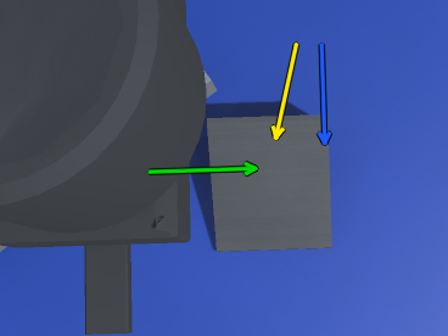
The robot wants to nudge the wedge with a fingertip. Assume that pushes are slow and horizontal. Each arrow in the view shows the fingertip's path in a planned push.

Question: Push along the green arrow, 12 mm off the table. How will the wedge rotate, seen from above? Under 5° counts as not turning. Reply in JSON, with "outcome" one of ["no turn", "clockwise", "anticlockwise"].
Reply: {"outcome": "no turn"}

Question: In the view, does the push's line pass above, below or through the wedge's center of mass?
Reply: Through it

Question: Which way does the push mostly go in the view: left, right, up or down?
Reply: right
